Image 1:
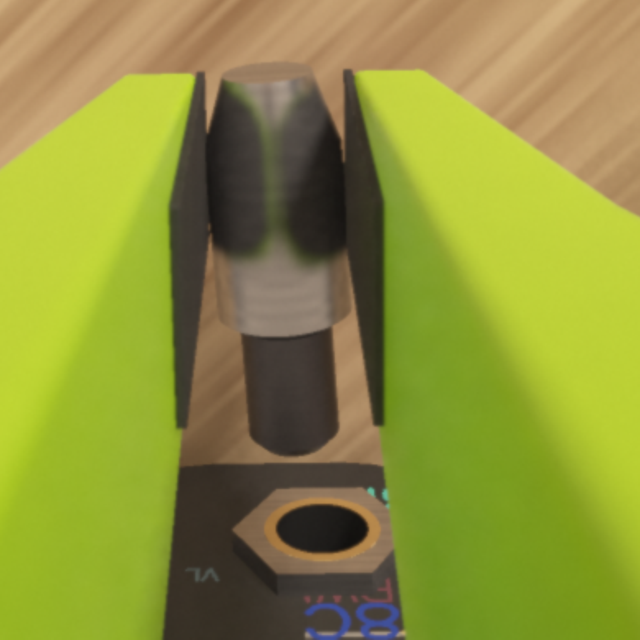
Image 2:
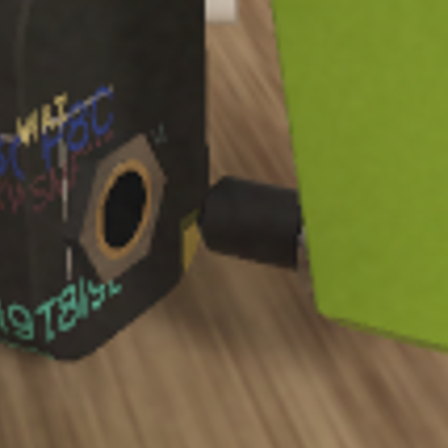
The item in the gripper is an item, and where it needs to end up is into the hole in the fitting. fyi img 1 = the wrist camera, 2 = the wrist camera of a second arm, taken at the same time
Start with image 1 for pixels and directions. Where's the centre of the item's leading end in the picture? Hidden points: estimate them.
(295, 441)
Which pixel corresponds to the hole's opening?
(322, 528)
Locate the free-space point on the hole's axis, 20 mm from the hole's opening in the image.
(320, 343)
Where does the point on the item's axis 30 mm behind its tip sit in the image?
(272, 149)
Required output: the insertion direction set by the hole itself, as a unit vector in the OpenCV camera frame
[0.02, 0.98, 0.21]
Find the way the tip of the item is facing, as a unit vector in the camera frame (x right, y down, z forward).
[0.07, 0.97, 0.21]
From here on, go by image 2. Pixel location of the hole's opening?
(123, 209)
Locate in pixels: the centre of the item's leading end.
(210, 211)
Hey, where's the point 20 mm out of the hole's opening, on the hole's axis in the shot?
(275, 247)
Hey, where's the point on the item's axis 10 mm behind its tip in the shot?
(290, 229)
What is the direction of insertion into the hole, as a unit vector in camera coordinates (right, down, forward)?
[-0.81, -0.24, 0.53]
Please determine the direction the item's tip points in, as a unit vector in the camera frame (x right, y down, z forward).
[-0.85, -0.21, 0.49]
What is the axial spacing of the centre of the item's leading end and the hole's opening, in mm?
10 mm
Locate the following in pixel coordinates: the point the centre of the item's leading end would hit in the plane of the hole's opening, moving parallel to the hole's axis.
(135, 193)
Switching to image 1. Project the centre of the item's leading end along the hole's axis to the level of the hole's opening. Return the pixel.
(296, 533)
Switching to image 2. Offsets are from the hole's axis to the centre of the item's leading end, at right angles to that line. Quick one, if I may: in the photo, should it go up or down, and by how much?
Down, 2 mm
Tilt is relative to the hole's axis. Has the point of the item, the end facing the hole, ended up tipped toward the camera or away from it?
Toward the camera
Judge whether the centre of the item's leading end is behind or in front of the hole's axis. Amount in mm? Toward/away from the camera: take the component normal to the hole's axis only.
behind, 2 mm
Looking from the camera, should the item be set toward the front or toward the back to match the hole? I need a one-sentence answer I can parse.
It should be set toward the front.
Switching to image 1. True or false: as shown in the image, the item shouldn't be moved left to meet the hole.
True
